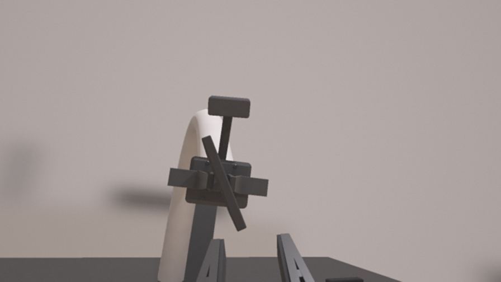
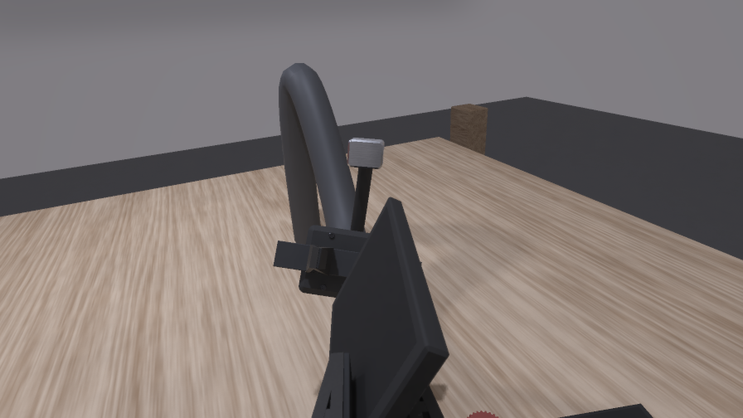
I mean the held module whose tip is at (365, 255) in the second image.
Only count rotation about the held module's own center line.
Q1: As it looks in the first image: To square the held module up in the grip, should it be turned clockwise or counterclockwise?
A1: clockwise
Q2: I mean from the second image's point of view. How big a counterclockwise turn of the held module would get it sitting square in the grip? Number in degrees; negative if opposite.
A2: 29
